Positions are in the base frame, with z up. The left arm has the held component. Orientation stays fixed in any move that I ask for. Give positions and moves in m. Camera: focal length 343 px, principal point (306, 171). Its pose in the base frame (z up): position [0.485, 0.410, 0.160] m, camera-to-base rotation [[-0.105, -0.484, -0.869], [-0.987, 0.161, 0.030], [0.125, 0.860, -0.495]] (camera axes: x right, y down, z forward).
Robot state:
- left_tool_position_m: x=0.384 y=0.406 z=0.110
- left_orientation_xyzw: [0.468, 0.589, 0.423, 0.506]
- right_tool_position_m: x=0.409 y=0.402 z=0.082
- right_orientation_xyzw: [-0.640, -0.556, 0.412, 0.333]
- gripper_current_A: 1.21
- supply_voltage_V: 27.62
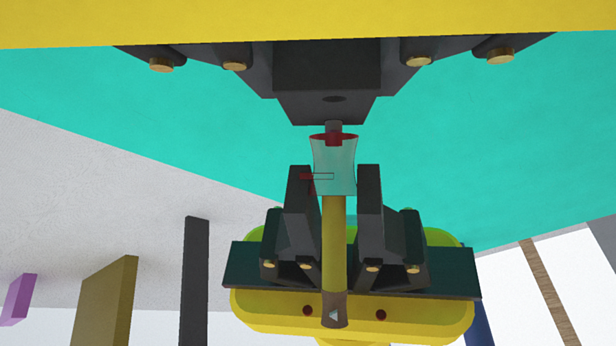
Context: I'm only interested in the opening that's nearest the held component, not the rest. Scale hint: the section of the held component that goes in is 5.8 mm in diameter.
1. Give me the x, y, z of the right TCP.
x=0.409 y=0.402 z=0.082
